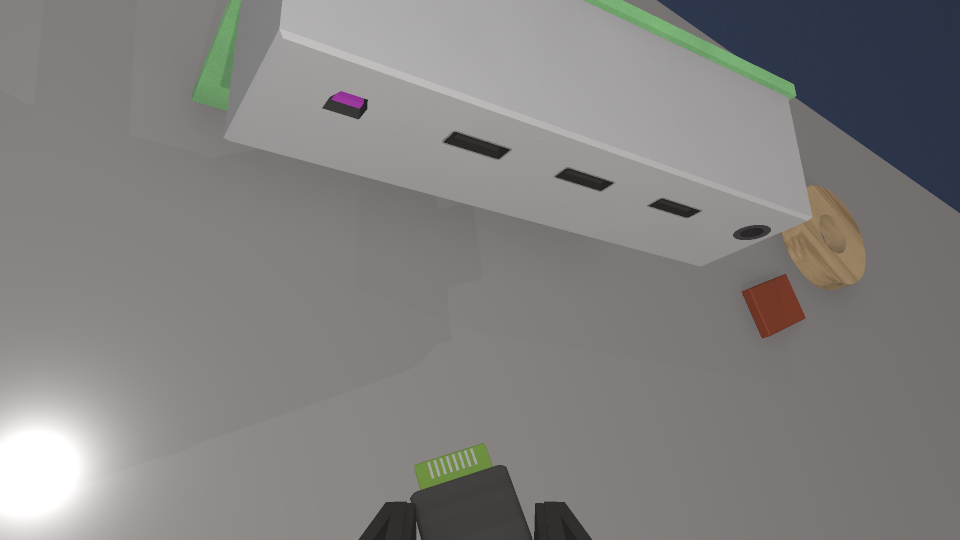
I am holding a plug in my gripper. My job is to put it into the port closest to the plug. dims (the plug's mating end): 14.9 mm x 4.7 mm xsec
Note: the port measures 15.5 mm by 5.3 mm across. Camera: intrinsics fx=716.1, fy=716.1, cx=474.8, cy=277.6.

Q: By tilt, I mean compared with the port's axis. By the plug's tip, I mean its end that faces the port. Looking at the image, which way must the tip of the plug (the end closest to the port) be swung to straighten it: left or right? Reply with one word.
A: right

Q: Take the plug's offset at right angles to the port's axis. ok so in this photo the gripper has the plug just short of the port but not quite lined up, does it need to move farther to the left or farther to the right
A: farther to the right

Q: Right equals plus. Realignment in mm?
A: 7 mm

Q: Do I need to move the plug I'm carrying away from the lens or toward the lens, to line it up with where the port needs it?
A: I need to move it toward the lens.

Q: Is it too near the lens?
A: No

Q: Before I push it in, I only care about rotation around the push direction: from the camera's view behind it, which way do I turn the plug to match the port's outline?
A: Clockwise

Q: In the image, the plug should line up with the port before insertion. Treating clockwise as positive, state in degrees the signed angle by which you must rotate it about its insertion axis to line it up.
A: +31°

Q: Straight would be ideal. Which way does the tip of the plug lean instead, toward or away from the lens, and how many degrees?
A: Away from the lens, 16°

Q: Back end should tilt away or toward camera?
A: away
